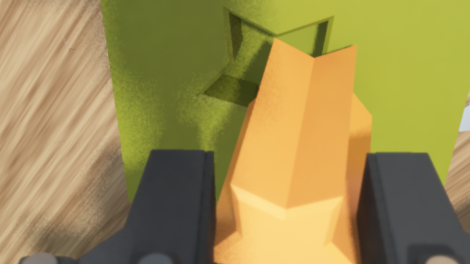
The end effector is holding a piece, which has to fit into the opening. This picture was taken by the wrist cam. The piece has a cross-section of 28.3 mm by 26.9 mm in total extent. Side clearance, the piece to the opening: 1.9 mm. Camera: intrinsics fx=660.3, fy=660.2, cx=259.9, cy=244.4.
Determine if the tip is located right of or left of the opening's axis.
right
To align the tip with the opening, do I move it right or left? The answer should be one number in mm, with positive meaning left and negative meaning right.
8.6
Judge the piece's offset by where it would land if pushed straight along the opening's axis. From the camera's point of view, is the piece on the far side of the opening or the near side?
The near side
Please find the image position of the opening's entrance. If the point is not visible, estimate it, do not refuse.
(275, 81)
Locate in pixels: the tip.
(311, 89)
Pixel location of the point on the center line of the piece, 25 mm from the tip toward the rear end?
(300, 151)
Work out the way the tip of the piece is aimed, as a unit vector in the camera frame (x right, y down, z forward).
[0.15, -0.66, 0.74]
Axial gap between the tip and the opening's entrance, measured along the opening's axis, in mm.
3.2 mm
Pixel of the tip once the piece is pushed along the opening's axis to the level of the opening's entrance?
(313, 82)
